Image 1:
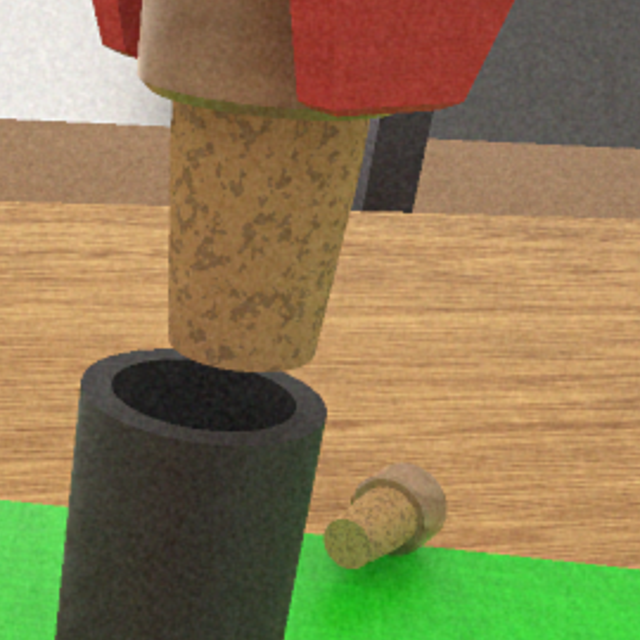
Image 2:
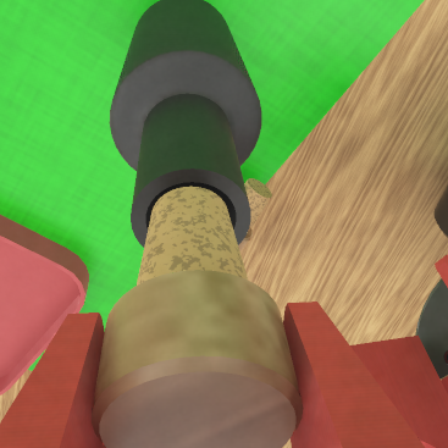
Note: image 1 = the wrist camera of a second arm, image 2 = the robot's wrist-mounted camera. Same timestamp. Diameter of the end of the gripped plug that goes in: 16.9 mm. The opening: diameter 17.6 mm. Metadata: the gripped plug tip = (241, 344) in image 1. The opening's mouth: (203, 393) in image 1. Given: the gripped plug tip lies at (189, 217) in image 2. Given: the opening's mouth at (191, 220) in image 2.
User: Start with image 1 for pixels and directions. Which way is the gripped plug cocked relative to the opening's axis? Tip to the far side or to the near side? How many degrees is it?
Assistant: 1° to the far side

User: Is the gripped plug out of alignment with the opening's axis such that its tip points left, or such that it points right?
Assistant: right
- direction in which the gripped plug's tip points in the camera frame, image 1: [-0.06, 0.90, 0.43]
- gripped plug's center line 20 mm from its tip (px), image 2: (193, 308)

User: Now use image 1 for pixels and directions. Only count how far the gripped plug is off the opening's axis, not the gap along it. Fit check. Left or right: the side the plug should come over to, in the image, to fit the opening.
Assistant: Left

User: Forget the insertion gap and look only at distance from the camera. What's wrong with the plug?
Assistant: Too far from the camera.

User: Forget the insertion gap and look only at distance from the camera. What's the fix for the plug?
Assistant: Move it toward the camera.
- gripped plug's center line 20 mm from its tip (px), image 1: (267, 131)
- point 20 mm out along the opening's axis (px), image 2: (195, 300)
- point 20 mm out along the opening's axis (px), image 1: (234, 183)
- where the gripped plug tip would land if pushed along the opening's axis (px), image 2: (189, 203)
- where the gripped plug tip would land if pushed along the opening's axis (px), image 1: (234, 386)
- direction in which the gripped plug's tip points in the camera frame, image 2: [-0.04, -0.52, 0.85]

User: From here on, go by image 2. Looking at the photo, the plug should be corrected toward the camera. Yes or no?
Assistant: No

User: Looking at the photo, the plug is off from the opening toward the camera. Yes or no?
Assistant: Yes
